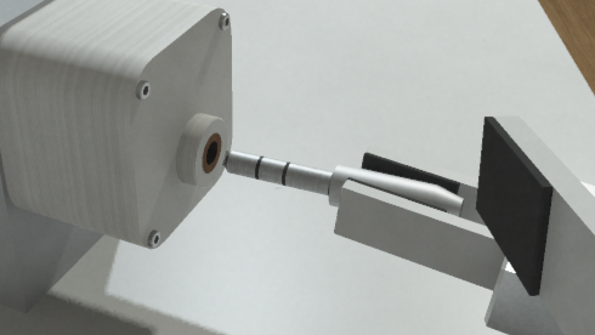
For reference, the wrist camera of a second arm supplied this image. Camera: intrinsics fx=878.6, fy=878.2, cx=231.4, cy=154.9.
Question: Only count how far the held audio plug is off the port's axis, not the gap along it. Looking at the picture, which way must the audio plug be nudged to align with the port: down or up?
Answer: Up
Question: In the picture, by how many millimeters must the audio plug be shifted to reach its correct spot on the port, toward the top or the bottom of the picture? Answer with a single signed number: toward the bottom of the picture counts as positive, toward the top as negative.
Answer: -0.9 mm
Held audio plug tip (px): [228, 160]
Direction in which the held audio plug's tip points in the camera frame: [-0.92, -0.20, 0.33]
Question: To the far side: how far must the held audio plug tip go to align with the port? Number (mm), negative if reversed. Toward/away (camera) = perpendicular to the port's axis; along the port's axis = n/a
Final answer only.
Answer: 1.2
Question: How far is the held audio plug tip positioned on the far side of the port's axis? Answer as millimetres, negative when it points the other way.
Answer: -1.2
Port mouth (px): [211, 153]
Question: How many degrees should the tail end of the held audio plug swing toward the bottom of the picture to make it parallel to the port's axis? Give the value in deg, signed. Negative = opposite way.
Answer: 2
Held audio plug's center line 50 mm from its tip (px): [411, 202]
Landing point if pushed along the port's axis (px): [209, 155]
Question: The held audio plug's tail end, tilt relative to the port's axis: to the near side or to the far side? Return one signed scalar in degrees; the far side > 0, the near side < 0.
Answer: 3
